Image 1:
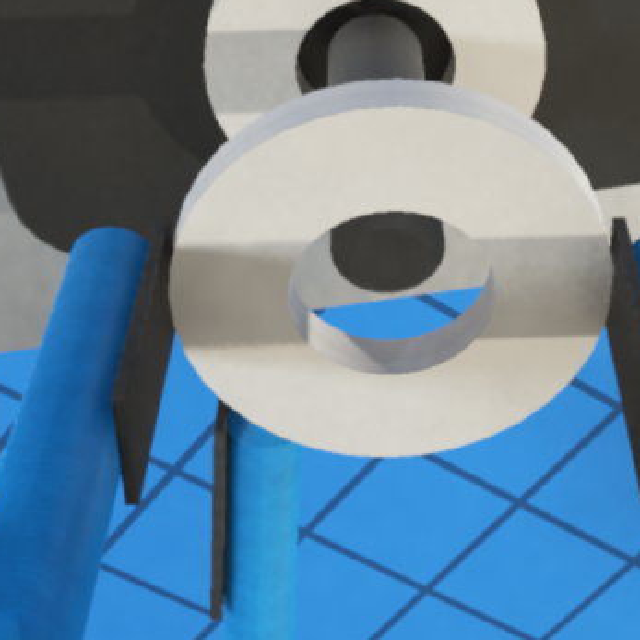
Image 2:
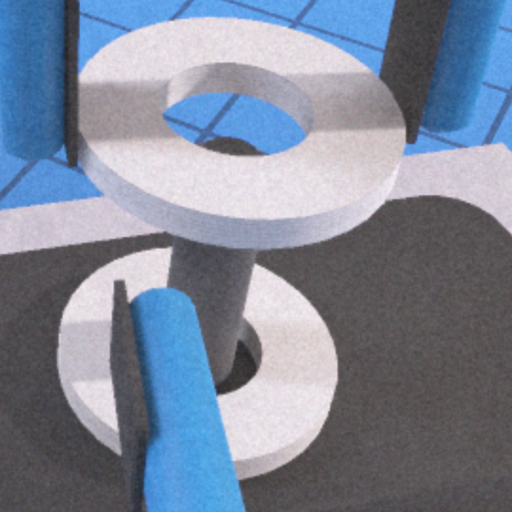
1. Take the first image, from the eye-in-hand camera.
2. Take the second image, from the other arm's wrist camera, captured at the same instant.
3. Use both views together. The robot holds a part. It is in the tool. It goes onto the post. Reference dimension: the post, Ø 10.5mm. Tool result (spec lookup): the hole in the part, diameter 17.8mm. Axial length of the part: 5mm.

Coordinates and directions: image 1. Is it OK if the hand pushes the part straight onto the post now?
Yes. It's lined up and straight, so push it straight on.
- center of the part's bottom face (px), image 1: (390,262)
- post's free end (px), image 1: (388,260)
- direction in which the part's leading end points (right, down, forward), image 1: [-0.04, -0.50, 0.87]
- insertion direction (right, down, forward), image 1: [-0.04, -0.50, 0.87]
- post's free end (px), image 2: (231,155)
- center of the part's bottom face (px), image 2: (231,137)
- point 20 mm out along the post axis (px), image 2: (257,11)
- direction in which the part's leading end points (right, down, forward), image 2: [0.00, 0.77, 0.64]
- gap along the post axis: 1.7 mm
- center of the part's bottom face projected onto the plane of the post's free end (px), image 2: (229,149)
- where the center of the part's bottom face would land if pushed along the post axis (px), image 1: (389,250)
